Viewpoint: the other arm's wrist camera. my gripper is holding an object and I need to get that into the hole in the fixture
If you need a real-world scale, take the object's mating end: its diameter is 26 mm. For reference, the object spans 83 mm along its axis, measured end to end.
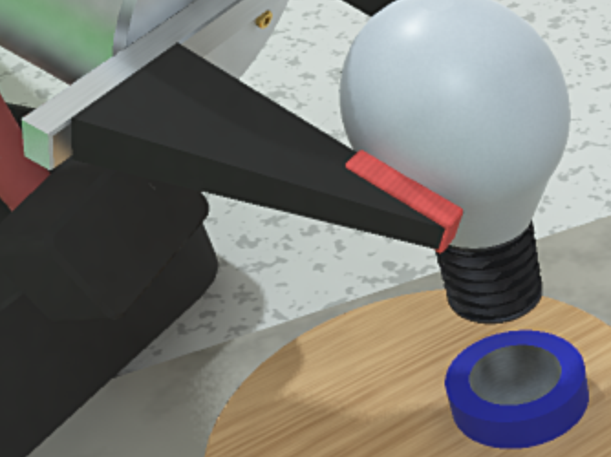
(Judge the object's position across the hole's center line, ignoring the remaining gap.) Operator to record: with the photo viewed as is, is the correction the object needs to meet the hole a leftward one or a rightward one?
Rightward

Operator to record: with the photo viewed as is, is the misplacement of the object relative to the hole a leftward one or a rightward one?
Leftward

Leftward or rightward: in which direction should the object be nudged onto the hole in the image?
Rightward

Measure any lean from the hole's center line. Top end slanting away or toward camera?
toward

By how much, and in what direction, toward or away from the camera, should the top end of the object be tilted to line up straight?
2° away from the camera

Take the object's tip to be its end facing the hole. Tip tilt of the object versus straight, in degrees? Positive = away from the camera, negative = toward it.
+2°

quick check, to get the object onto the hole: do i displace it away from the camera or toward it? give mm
away from the camera, 4.9 mm
